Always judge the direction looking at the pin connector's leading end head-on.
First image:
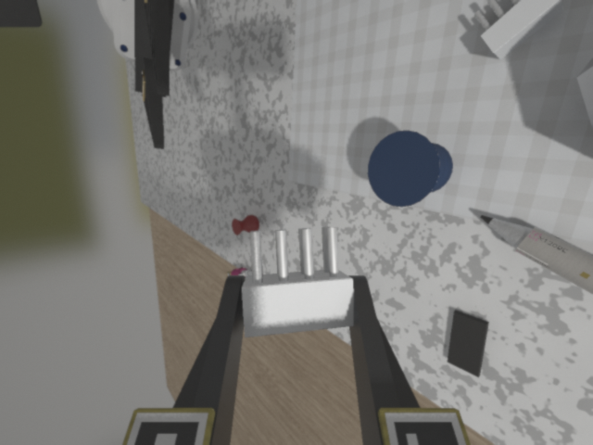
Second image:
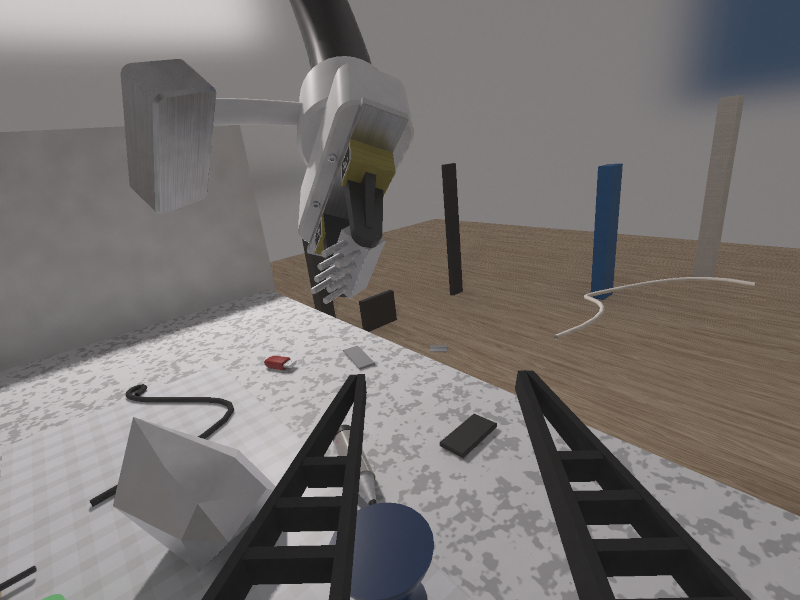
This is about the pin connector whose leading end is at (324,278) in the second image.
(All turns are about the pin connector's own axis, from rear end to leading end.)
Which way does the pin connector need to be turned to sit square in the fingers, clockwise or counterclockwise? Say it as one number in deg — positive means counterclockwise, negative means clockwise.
-7
